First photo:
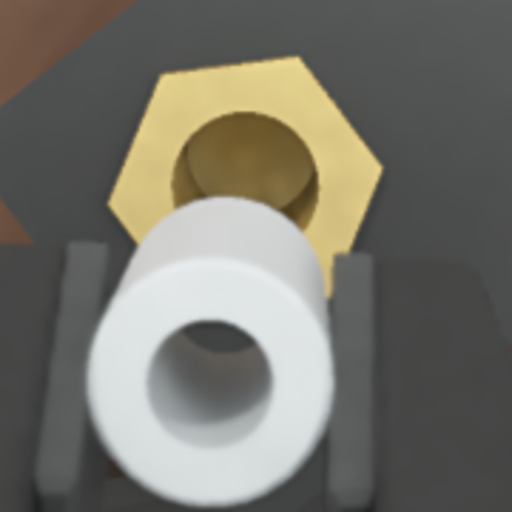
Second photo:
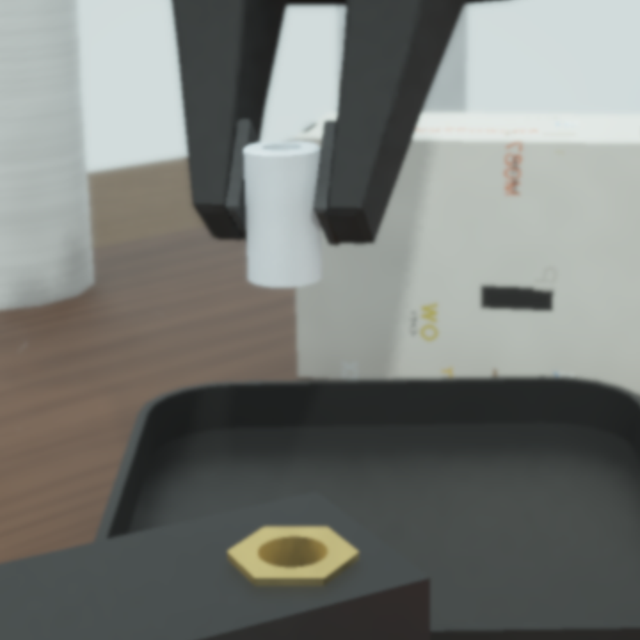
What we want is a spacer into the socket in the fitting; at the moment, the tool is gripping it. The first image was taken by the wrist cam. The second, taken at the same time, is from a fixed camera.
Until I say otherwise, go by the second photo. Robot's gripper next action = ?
It's lined up and straight, so slide it straight in.
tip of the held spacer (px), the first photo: (225, 299)
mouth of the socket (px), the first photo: (245, 186)
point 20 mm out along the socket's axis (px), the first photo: (237, 228)
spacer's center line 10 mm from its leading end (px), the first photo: (218, 339)
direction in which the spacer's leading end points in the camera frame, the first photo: [0.01, 0.04, 1.00]
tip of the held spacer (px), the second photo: (285, 277)
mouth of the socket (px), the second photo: (292, 551)
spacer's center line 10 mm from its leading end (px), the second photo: (283, 210)
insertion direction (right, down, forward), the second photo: [0.02, 0.95, 0.32]
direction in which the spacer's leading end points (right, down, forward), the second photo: [0.02, 0.95, 0.32]
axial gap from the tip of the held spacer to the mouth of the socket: 44.5 mm
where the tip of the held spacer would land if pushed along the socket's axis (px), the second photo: (292, 551)
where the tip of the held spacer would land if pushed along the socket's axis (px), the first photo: (245, 186)

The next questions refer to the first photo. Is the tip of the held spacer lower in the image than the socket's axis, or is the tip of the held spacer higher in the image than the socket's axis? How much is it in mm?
0.0 mm
